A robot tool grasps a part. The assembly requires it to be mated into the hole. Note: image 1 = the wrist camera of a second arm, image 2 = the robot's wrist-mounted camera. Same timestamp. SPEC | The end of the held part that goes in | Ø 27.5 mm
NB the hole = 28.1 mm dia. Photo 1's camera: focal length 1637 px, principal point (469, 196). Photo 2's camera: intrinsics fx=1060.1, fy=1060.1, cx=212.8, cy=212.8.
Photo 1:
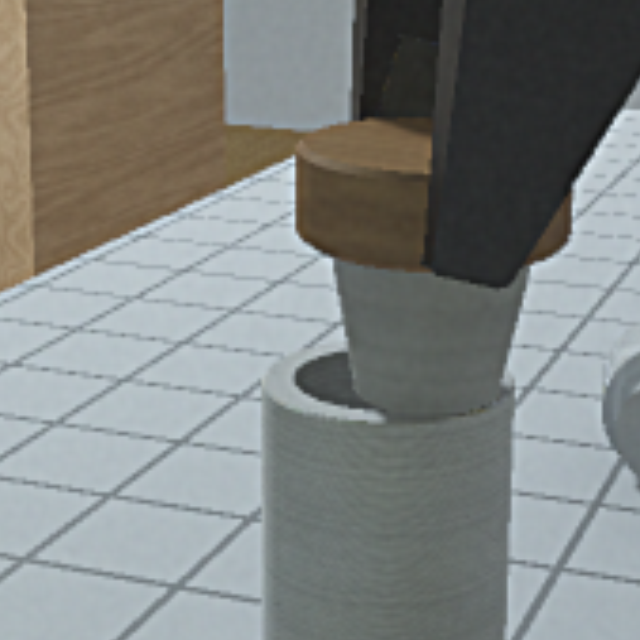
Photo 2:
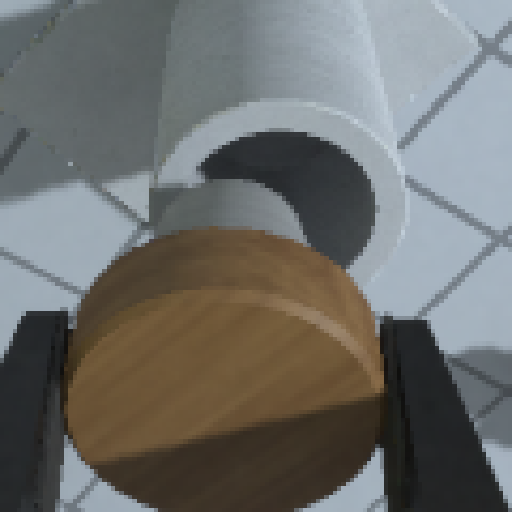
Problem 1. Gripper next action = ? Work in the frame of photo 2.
Shift the part 6.9 mm to the right and 3.6 mm nearer to the camera. Then push it straight in.
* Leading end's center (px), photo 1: (426, 388)
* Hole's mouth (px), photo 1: (389, 377)
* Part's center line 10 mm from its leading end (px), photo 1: (429, 322)
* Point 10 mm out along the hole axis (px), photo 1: (390, 312)
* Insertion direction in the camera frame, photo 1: [-0.03, 0.97, 0.23]
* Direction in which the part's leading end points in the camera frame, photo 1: [-0.04, 0.97, 0.24]
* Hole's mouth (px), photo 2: (277, 215)
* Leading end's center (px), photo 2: (229, 238)
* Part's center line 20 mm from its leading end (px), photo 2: (226, 330)
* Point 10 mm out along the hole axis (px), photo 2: (280, 258)
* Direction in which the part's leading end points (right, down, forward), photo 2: [0.04, -0.58, 0.82]
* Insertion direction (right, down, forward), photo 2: [0.02, -0.57, 0.82]
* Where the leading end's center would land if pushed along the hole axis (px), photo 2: (229, 237)
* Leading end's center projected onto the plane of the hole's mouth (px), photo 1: (426, 391)

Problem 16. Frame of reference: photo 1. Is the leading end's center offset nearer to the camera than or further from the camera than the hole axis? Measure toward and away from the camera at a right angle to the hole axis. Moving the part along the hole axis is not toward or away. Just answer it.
Nearer

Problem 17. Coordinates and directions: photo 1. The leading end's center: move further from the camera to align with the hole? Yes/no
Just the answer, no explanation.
Yes
